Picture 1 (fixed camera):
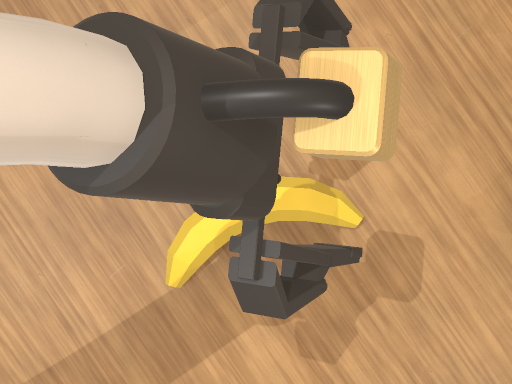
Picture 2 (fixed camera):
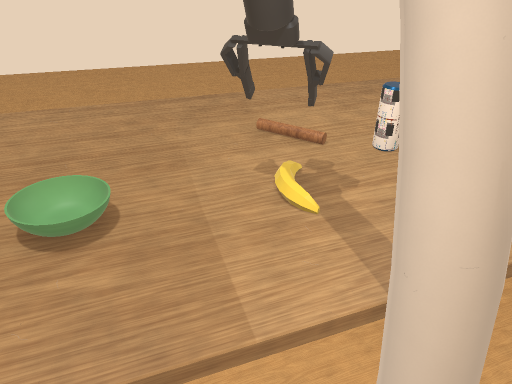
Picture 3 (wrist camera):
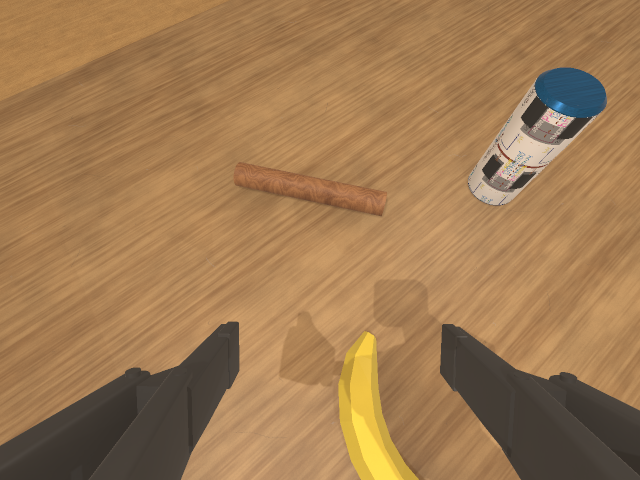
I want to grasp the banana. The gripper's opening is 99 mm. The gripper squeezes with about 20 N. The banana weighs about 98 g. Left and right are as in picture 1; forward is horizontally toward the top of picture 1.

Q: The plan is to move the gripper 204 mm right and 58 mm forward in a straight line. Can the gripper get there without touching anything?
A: Yes
